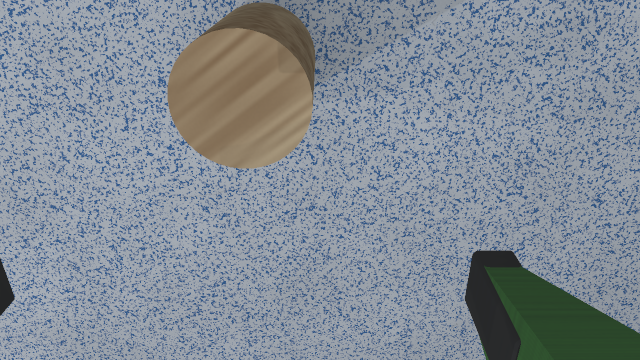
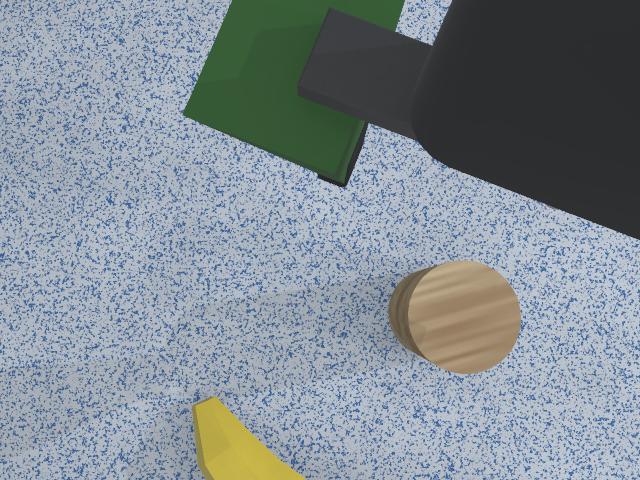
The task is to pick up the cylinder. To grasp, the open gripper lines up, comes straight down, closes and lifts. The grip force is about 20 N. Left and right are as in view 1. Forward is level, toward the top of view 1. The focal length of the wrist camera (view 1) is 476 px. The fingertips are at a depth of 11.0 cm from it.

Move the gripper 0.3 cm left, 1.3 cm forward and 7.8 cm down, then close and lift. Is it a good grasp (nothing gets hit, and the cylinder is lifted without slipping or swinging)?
Yes.
